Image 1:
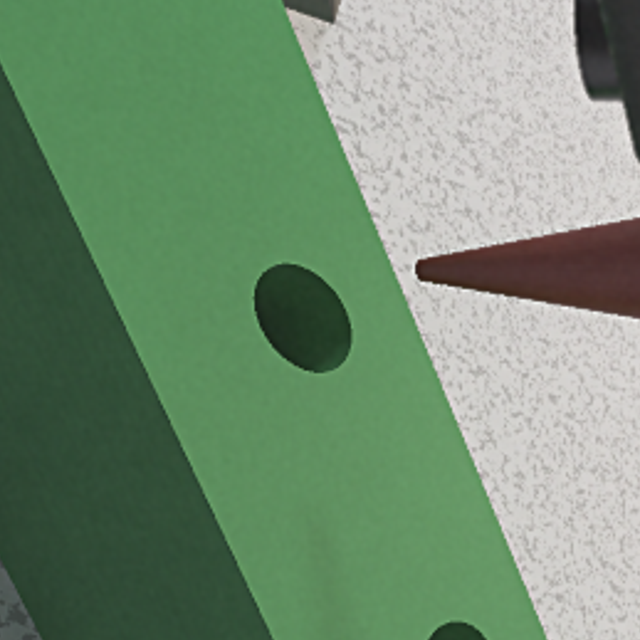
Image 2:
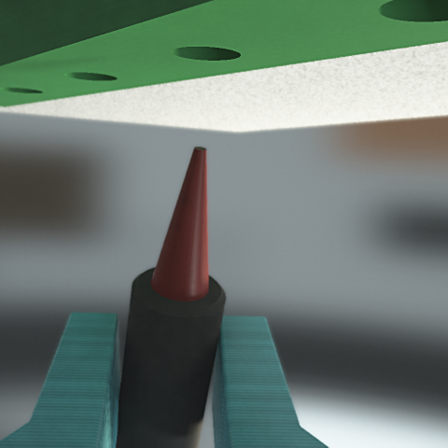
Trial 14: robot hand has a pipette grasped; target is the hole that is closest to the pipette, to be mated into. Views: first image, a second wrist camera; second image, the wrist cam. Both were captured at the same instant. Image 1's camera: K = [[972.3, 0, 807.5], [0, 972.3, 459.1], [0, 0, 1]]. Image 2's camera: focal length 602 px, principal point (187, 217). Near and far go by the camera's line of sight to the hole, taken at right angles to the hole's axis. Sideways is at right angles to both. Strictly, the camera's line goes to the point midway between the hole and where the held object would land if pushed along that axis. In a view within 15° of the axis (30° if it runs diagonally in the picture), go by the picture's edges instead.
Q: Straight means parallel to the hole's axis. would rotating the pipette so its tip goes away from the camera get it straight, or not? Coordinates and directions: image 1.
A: yes
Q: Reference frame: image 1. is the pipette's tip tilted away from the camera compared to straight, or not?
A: no
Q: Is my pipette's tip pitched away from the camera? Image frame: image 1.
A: No.
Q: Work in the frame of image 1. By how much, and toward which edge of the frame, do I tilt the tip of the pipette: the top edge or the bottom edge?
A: 19° toward the bottom edge
